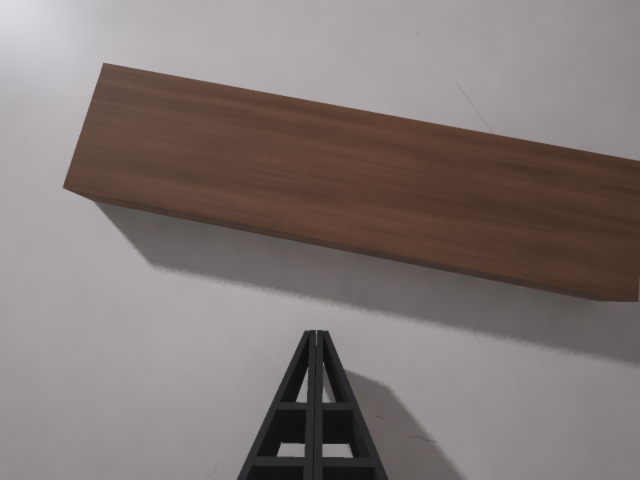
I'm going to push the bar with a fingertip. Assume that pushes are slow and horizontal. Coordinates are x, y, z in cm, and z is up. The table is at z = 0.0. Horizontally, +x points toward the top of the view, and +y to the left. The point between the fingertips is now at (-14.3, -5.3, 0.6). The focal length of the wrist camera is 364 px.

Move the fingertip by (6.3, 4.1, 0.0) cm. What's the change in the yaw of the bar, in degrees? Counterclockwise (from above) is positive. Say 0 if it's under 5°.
-17

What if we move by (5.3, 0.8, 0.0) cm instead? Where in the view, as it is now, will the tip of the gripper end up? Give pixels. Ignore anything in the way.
(292, 172)
